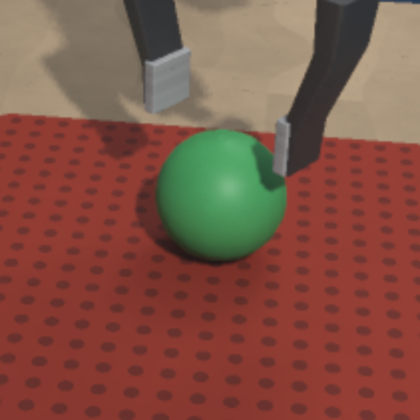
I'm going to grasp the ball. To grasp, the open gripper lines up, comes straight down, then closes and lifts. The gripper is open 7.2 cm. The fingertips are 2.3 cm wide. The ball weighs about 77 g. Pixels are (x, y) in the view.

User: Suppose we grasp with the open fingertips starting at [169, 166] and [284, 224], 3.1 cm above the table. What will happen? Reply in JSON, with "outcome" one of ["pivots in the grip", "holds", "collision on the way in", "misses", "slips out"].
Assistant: {"outcome": "holds"}
